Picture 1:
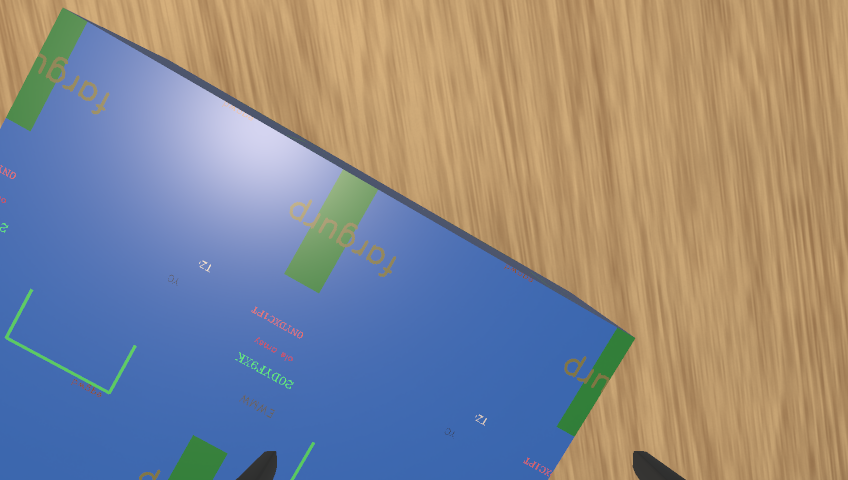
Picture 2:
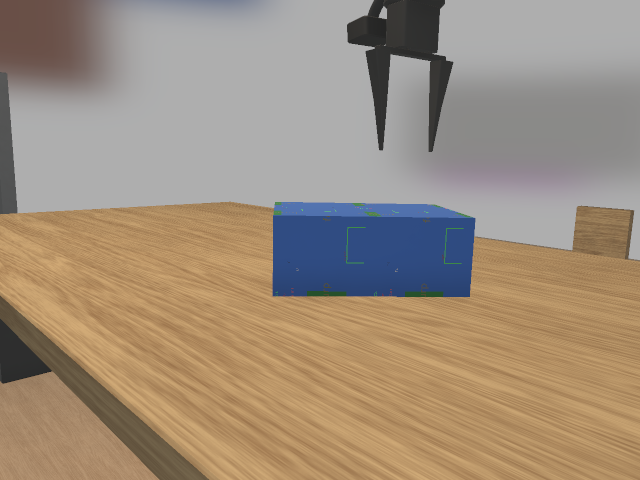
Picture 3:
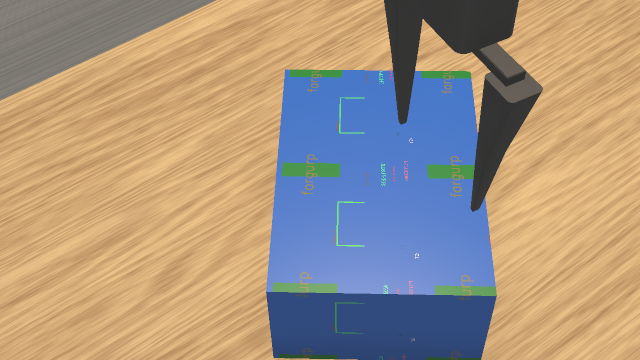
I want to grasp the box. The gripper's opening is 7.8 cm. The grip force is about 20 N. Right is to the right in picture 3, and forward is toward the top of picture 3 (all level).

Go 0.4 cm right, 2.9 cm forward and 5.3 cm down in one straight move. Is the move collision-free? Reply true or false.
true
